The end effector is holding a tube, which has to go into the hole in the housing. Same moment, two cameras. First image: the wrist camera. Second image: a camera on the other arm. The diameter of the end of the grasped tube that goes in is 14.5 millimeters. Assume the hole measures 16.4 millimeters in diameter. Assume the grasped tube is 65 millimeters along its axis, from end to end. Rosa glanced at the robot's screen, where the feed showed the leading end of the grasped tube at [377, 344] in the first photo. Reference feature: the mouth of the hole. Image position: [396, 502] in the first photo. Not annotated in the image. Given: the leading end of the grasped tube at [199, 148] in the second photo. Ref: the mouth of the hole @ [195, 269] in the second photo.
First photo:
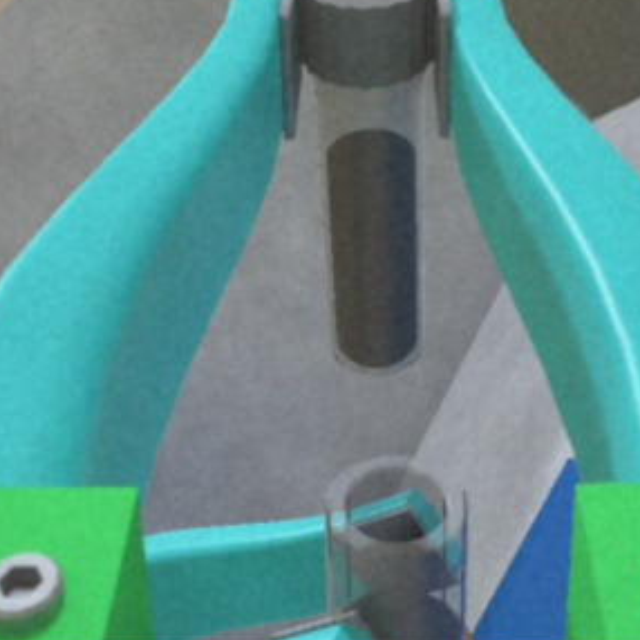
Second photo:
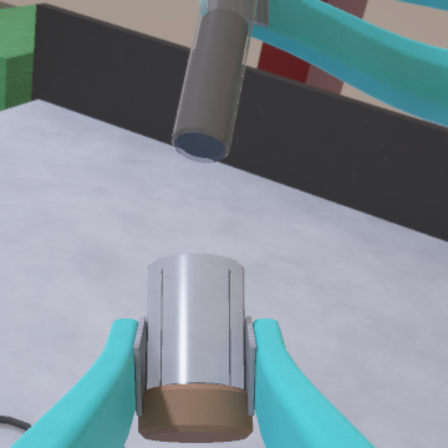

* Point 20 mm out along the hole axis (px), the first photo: [395, 400]
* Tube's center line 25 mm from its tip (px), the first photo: [373, 218]
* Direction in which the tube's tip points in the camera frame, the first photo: [0.03, 0.84, 0.54]
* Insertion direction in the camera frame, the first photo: [0.01, 0.93, 0.38]
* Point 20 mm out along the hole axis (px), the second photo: [195, 192]
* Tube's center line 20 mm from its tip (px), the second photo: [213, 79]
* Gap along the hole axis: 30.4 mm
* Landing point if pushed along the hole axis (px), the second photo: [199, 266]
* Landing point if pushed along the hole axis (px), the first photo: [378, 502]
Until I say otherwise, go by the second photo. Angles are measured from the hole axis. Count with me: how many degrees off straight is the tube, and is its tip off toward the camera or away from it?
3.0 degrees, toward the camera.
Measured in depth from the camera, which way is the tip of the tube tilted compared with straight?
Toward the camera
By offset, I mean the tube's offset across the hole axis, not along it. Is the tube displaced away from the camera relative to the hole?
No
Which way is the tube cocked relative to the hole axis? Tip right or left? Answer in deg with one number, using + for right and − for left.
-10.1
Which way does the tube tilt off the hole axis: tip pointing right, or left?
Left
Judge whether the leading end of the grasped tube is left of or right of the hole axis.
Right
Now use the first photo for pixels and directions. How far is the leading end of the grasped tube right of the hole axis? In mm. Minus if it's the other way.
-2.8
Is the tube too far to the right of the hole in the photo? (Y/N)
N
